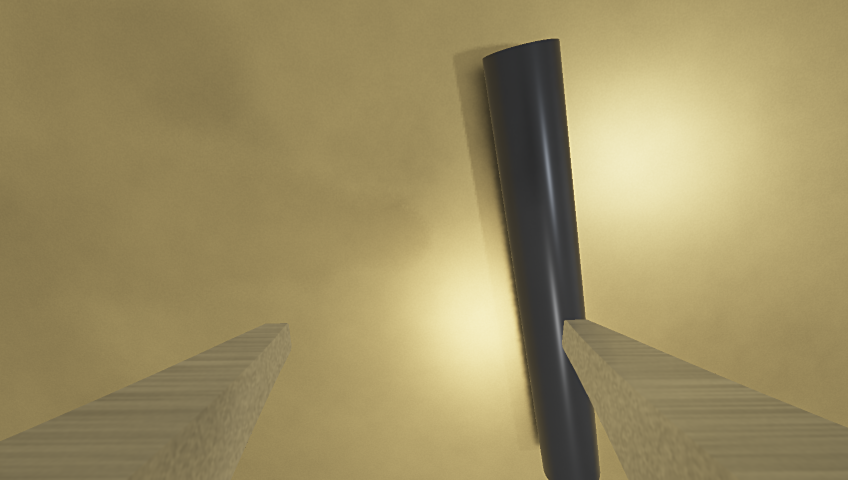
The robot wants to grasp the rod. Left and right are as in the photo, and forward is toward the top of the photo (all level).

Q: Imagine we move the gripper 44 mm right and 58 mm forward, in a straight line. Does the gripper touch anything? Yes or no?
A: No

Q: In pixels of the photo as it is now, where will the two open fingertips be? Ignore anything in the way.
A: (456, 112) and (782, 108)

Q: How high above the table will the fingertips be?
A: 71 mm

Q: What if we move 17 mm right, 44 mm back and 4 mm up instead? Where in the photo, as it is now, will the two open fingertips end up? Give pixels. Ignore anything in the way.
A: (356, 471) and (607, 469)

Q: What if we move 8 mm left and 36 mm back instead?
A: (274, 441) and (522, 438)

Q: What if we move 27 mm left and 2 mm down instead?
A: (196, 332) and (464, 329)
